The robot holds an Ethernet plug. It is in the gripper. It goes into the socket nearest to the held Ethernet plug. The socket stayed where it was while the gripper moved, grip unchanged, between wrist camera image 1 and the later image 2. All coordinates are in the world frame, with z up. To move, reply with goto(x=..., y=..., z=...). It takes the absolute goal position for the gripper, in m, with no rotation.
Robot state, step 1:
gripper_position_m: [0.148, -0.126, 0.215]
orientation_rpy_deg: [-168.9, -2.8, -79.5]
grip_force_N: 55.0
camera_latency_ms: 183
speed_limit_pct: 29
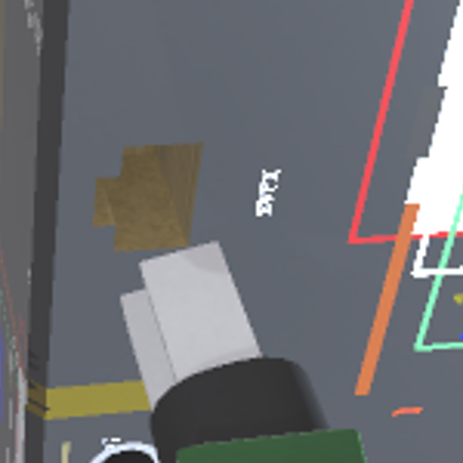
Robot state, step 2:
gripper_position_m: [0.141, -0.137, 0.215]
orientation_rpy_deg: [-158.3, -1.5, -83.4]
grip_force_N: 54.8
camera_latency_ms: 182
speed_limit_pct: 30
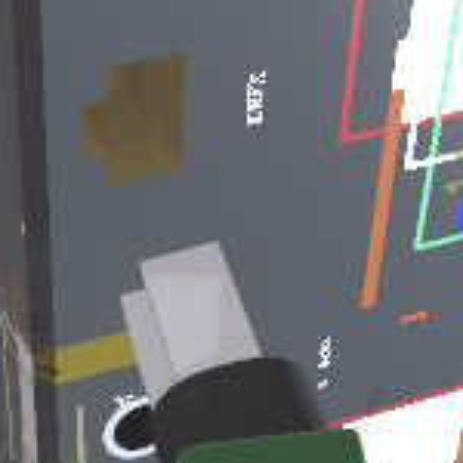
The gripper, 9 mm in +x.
goto(x=0.150, y=-0.137, z=0.215)
